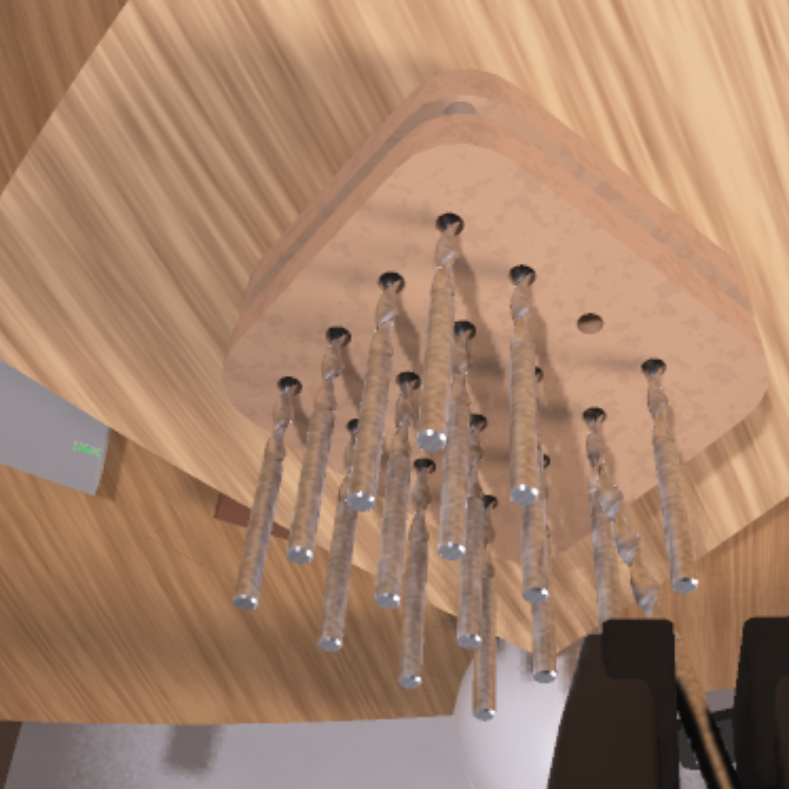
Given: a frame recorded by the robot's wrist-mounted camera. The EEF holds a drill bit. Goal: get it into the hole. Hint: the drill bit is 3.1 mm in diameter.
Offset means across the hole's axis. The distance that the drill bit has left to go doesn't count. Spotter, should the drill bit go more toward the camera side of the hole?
Yes
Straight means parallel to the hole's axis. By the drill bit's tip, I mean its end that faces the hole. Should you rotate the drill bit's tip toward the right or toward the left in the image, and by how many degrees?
Toward the right, 11°
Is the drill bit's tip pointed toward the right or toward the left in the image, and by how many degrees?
Toward the left, 11°
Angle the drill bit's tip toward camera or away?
toward
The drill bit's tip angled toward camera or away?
away
